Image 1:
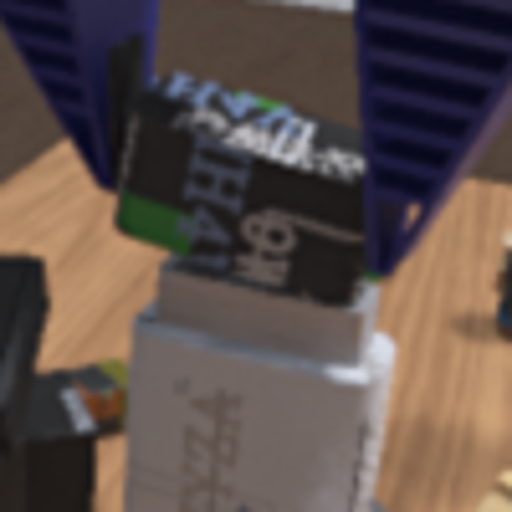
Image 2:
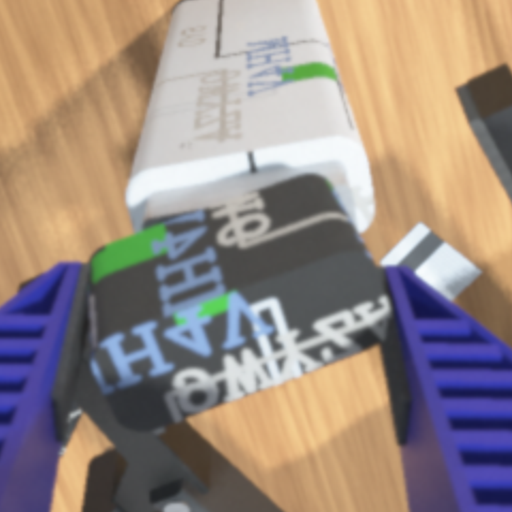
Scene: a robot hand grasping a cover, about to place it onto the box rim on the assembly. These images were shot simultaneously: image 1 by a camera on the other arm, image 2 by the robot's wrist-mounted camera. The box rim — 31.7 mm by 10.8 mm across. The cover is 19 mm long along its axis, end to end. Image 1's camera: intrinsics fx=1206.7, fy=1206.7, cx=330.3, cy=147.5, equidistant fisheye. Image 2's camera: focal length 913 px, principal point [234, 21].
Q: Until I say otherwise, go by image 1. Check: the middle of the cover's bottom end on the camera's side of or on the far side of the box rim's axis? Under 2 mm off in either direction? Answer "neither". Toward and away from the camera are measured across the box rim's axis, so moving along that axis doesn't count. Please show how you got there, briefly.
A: Image 1: leading end at [241, 244], box rim at [269, 277]
Image 2: leading end at [219, 252], box rim at [251, 233]
Let g be the gap along the axis, d the offset away from image 1's camera, and s the offset to the right in image 1
s ≈ -4.5 mm
In image 1 it looks 4.4 mm out along the axis: 0.92 g + 0.4 d + 0.01 s = 4.4
In image 2 it looks 2.6 mm out along the axis: 0.48 g - 0.79 d - 0.38 s = 2.6
Solving: g = 4.2 mm, d = 1.4 mm
Answer: neither
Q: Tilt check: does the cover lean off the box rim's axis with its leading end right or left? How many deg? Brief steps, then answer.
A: Leading end at [241, 244]
10 mm back along its center line: [255, 186]
If it were straight, that would be at [247, 180]
The difference has a component of 8.9 px right
At about 7.03 px/mm, that's 8.9 / 7.03 = 1.3 mm
Its rear end leans asin(1.3 / 10) = 7° that way, so its leading end points left
Answer: left, 7°
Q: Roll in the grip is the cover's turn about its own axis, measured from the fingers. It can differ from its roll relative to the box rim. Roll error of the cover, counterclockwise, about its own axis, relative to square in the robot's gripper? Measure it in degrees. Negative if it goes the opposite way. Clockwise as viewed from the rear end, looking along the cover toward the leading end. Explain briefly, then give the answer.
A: Across its leading end, its midline runs from [122, 205] to [363, 283]
Square in the fingers, that would run from [139, 191] to [351, 301]
So it's rolled about 17° counterclockwise
Answer: +17
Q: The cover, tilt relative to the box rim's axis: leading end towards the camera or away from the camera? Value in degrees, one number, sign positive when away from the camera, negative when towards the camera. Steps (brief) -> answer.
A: Leading end at [241, 244]
10 mm back along its center line: [255, 186]
If it were straight, that would be at [247, 180]
The difference has a component of 3.9 px towards the camera
At about 2.33 px/mm, that's 3.9 / 2.33 = 1.7 mm
Its rear end leans asin(1.7 / 10) = 10° that way, so its leading end points away from the camera
Answer: +10
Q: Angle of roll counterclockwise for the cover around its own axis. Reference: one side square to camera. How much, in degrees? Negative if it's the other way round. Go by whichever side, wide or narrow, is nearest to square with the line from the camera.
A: -8
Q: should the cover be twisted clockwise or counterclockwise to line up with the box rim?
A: clockwise
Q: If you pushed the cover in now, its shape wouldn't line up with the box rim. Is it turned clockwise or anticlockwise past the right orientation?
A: It's turned anticlockwise past it.
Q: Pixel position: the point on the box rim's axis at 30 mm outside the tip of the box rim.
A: [289, 78]
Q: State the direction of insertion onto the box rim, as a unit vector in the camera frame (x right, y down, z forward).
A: [-0.11, 0.95, 0.30]
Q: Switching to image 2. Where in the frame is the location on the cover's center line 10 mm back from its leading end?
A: [232, 295]
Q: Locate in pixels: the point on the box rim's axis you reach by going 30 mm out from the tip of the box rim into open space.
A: [254, 360]
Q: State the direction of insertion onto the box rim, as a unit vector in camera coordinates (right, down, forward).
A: [0.00, -0.27, 0.96]
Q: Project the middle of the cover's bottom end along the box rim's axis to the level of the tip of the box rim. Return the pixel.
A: [220, 238]
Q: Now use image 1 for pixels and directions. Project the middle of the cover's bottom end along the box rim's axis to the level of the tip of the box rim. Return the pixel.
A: [239, 270]
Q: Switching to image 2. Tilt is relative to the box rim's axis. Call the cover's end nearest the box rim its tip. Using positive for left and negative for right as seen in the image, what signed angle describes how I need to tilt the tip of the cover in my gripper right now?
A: -11°
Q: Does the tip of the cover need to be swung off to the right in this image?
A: Yes.
